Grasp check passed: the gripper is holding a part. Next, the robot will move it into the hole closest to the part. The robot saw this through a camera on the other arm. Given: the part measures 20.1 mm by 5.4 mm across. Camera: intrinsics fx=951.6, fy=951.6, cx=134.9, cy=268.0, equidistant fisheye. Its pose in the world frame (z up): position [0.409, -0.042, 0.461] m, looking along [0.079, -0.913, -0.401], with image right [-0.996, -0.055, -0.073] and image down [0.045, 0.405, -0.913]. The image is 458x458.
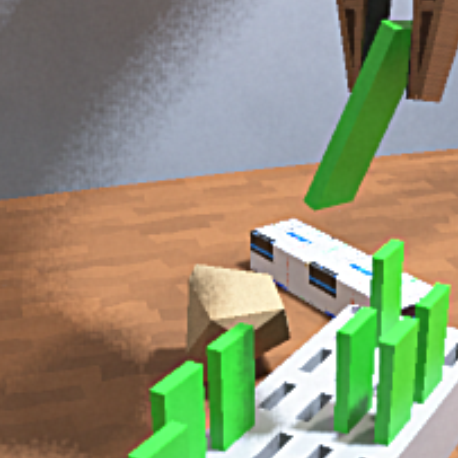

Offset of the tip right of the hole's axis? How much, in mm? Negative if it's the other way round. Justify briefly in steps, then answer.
Tip at (328, 201), hole at (314, 406)
Gap along the axis ≈ 79.2 mm
Pushed straight in, it lands at (325, 409)
Its miss has a component of 10.2 px right
Scale that way ≈ 2.76 px/mm
Offset = 10.2 / 2.76 = 3.7 mm
Answer: 3.7
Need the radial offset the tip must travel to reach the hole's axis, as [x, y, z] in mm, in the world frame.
[3.4, -2.4, 0.0]
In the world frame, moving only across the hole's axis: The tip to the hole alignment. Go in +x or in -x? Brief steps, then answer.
Move right ≈ -3.7 mm, along [-0.99, 0.13, 0.00]
Move away from the camera ≈ 2.0 mm, along [-0.13, -0.99, 0.00]
x: -3.7 × -0.99 + 2.0 × -0.13 = 3.4 mm
Answer: +x
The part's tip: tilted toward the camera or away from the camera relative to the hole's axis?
away
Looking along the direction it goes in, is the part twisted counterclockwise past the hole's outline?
No.
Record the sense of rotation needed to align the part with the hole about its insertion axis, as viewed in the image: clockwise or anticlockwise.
anticlockwise
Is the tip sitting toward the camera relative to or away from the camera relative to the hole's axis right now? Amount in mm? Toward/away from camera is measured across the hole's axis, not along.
toward, 2.0 mm
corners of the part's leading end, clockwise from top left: (302, 201), (341, 192), (352, 201), (314, 211)
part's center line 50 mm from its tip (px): (389, 68)
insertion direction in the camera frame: [0.07, 0.91, 0.40]
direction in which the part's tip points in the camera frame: [-0.27, 0.76, 0.59]
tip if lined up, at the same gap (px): (316, 199)
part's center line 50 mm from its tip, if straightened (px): (326, 49)
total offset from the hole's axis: 4.2 mm
